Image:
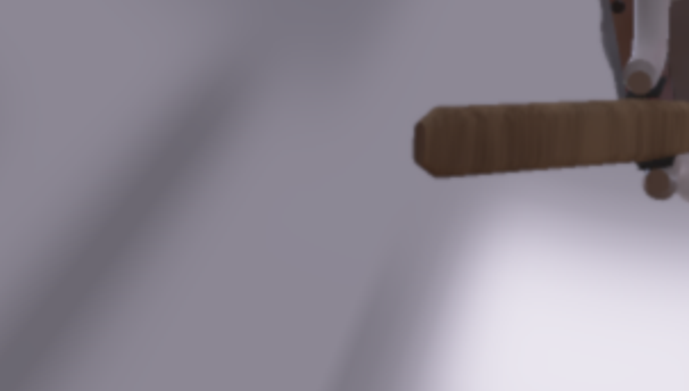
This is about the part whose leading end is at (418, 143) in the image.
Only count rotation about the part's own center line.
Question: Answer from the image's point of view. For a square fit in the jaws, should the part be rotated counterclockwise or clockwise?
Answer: Counterclockwise

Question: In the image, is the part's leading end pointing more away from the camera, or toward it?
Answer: Toward
